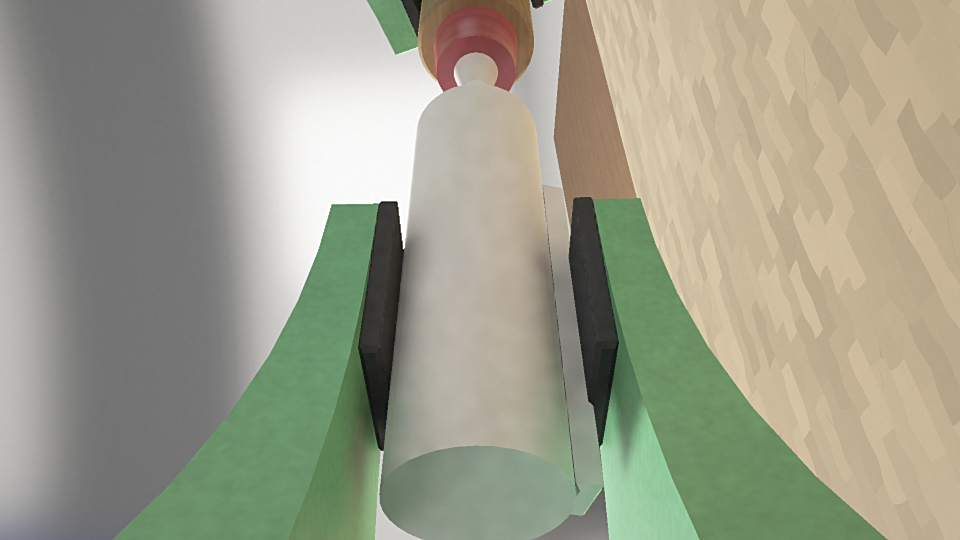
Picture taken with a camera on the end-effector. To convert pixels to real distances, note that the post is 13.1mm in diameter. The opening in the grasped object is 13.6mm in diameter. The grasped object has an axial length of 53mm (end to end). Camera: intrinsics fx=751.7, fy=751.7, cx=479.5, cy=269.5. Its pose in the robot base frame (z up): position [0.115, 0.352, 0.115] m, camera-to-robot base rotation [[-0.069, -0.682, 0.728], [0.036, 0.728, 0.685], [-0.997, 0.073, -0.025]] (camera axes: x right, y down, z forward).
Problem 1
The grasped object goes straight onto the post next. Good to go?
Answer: Yes. It's lined up and straight, so guide it straight on.
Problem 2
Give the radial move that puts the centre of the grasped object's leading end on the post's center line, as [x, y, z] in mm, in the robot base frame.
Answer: [0.0, 0.0, 0.0]
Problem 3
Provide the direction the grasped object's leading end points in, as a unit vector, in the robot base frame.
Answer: [1.00, 0.00, -0.06]
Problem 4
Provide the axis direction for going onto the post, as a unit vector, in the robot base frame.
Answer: [1.00, 0.00, -0.06]
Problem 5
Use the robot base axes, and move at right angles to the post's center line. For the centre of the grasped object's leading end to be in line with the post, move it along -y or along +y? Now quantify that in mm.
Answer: 0.0 mm
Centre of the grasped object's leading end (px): [476, 136]
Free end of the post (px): [476, 92]
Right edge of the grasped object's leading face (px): [536, 136]
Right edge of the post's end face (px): [489, 92]
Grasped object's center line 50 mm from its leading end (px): [477, 467]
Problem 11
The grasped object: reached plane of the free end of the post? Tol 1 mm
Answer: No
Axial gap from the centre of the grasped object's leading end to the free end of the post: 11.4 mm
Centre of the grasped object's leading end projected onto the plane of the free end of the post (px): [476, 92]
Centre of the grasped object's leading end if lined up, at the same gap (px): [476, 136]
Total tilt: 0°
